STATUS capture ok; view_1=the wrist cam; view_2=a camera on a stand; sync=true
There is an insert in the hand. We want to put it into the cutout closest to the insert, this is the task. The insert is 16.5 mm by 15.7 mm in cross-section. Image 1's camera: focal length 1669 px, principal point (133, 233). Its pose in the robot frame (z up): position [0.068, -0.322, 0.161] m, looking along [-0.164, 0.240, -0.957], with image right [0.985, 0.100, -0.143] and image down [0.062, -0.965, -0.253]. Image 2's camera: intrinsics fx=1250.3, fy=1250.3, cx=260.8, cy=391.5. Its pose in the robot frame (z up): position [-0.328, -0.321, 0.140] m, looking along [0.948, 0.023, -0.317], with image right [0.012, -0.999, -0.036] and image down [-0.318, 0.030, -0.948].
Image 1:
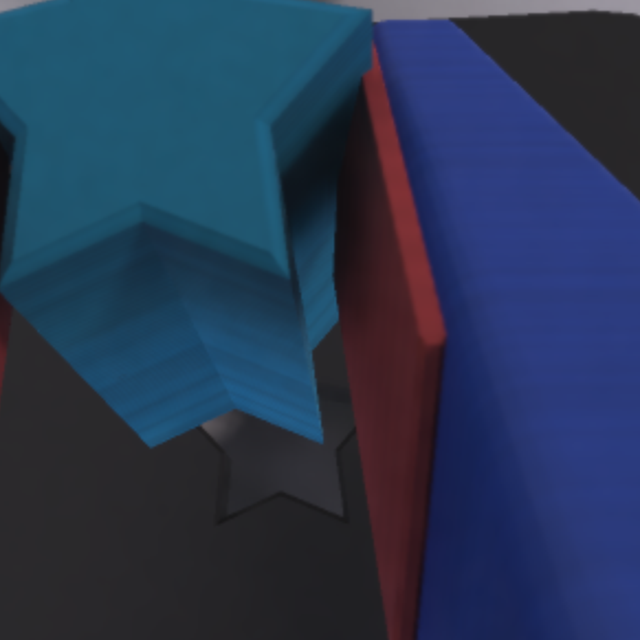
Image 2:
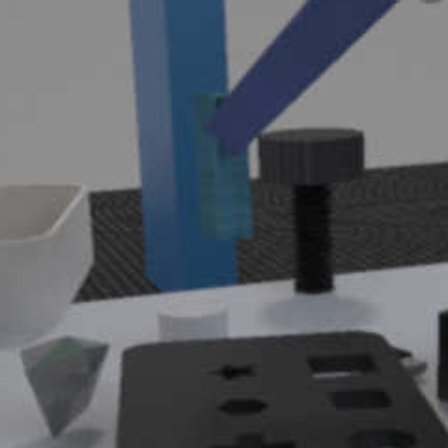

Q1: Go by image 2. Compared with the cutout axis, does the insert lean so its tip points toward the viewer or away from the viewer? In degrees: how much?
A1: 0 degrees
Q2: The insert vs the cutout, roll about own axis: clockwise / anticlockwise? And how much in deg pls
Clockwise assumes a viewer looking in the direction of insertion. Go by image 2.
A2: 0 degrees
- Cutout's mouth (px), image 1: (279, 432)
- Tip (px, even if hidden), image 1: (235, 331)
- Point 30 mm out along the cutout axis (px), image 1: (253, 371)
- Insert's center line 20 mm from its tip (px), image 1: (203, 249)
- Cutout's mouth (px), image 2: (234, 371)
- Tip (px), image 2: (228, 236)
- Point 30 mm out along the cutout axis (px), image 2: (230, 281)
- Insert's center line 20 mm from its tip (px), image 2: (225, 172)
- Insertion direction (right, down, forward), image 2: [0.04, 0.95, 0.32]
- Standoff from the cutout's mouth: 44.3 mm
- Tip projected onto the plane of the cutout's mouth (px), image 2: (234, 371)
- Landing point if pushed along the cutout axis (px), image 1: (279, 433)
